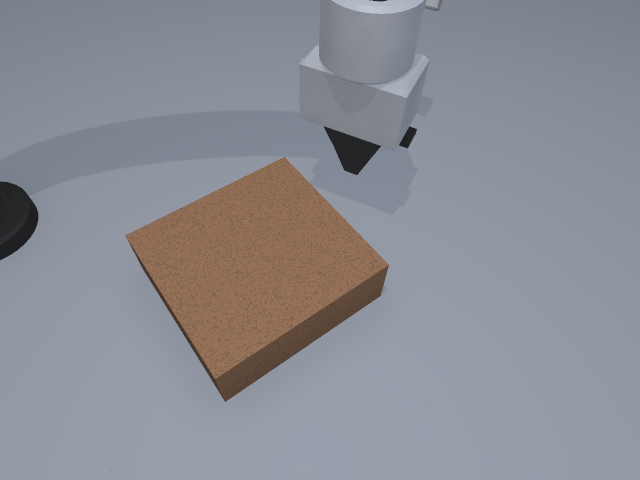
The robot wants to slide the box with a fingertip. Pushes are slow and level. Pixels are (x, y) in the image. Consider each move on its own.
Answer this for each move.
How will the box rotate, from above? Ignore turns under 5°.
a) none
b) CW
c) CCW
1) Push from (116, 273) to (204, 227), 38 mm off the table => b
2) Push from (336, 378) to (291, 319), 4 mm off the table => a
